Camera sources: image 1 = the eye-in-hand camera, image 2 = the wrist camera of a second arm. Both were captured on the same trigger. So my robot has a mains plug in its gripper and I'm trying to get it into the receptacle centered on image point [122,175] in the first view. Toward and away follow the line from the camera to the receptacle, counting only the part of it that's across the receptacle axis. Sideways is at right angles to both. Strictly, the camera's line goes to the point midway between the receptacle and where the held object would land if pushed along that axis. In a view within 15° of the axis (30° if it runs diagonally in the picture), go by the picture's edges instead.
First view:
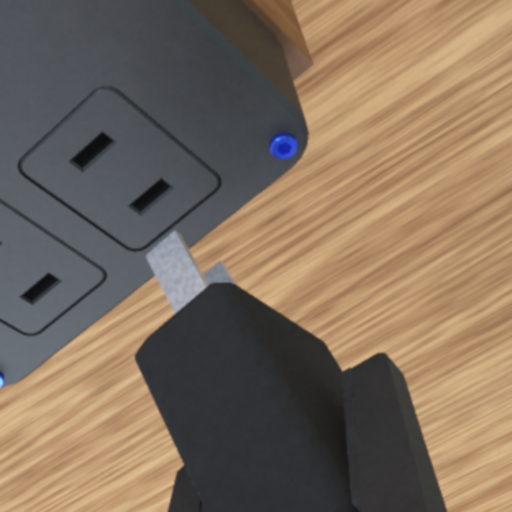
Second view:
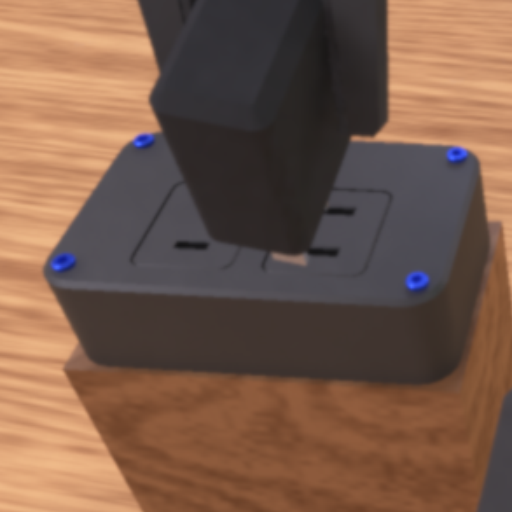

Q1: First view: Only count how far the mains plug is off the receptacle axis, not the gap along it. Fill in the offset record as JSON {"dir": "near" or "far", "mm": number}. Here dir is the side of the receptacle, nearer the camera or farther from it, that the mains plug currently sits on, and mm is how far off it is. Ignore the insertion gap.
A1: {"dir": "far", "mm": 9}
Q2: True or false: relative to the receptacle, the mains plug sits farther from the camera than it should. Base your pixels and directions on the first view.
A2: True
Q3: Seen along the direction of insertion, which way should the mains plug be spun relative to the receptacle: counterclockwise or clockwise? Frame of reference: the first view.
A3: It should be spun counterclockwise.
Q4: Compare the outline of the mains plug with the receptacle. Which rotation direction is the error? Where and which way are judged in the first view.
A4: Clockwise
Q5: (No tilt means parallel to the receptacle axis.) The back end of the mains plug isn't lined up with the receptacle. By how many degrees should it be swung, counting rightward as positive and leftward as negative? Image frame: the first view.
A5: -16°
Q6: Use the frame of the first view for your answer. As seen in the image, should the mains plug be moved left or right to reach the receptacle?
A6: Left
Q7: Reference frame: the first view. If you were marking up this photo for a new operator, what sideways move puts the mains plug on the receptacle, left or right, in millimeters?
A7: Left, 9 mm
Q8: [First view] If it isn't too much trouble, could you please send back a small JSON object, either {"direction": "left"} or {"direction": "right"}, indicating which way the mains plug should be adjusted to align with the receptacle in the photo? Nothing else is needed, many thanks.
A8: {"direction": "left"}
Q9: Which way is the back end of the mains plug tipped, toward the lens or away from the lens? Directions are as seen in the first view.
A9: Away from the lens
